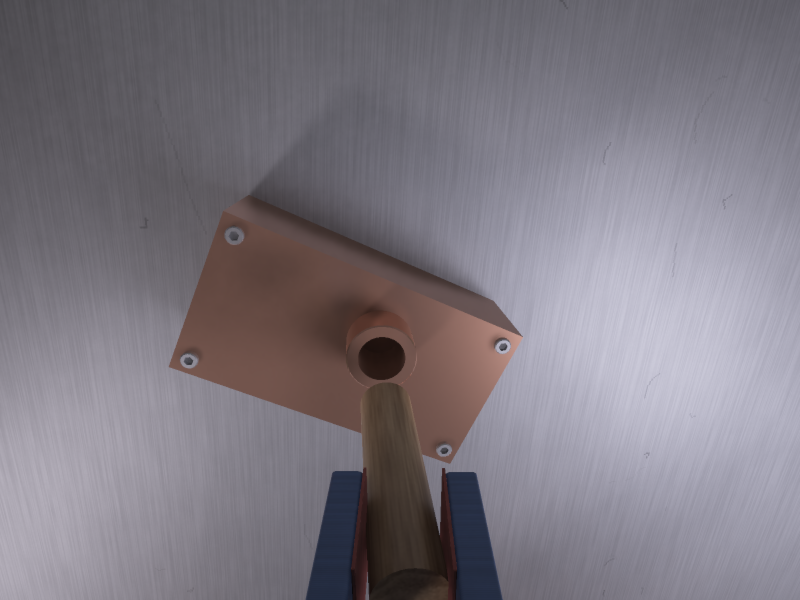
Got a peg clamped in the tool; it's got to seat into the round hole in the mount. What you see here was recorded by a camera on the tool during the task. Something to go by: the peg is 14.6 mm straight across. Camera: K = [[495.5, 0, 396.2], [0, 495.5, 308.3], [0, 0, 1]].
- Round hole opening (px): (381, 358)
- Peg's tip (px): (385, 404)
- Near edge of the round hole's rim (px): (379, 337)
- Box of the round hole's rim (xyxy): [357, 337, 405, 380]
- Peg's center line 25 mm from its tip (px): (392, 461)
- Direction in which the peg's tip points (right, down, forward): [-0.09, -0.37, 0.92]
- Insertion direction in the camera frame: [-0.08, -0.34, 0.94]
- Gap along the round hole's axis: 14.7 mm
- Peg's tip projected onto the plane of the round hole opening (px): (382, 380)
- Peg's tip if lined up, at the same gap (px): (384, 381)
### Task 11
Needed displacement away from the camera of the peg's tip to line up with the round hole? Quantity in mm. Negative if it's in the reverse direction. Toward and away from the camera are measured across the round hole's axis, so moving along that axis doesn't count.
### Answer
-7.4
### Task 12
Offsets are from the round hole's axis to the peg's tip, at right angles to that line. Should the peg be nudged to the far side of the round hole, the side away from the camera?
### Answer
No
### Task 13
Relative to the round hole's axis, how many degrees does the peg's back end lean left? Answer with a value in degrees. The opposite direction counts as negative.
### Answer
0
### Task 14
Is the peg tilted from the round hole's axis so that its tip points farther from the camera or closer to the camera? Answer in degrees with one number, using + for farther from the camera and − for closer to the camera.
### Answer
-2
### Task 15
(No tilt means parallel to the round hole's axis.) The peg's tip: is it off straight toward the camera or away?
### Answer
Toward, by 2°.
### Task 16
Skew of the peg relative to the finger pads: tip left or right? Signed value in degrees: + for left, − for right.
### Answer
6
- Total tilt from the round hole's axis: 2 degrees
